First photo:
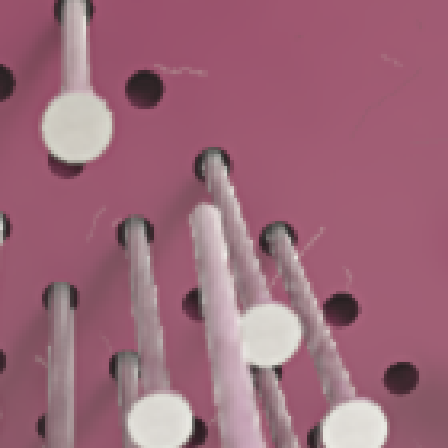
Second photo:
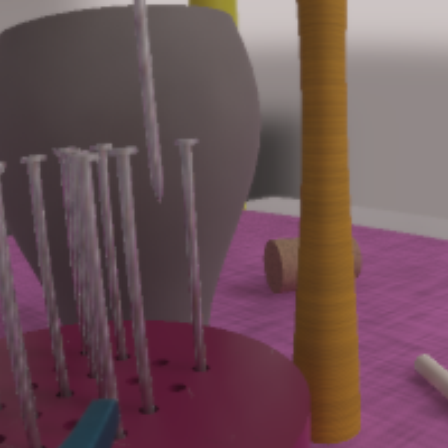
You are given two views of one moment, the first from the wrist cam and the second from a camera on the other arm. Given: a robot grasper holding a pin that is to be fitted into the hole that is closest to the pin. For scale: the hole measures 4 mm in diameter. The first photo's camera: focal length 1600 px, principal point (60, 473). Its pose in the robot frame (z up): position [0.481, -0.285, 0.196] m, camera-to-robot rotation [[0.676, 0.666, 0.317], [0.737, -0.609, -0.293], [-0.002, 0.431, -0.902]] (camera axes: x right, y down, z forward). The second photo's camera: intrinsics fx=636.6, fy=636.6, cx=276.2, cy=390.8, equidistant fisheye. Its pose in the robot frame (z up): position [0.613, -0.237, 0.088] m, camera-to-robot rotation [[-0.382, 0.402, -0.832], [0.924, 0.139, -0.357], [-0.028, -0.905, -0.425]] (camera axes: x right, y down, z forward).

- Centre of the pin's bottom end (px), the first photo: (202, 204)
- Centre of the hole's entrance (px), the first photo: (144, 89)
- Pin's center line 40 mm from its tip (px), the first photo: (240, 427)
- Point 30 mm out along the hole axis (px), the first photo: (160, 166)
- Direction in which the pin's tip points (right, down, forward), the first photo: [0.02, -0.47, 0.88]
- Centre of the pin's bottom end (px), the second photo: (159, 202)
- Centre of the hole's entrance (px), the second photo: (176, 387)
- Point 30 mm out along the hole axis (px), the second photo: (163, 244)
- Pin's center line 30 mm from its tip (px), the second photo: (142, 40)
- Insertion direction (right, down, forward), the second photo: [0.03, 0.90, 0.42]
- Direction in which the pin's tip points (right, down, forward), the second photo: [0.07, 0.90, 0.42]
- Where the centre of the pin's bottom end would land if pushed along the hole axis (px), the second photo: (176, 393)
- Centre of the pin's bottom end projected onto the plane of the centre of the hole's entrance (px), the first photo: (173, 98)

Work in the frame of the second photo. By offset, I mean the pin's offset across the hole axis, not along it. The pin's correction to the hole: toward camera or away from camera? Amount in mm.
Away from camera, 3 mm.

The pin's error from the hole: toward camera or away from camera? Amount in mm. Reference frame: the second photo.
Toward camera, 3 mm.

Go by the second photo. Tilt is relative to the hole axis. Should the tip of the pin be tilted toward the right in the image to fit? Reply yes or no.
no

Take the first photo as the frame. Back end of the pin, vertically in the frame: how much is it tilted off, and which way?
2°, down

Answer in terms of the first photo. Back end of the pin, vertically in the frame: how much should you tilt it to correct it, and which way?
2°, up
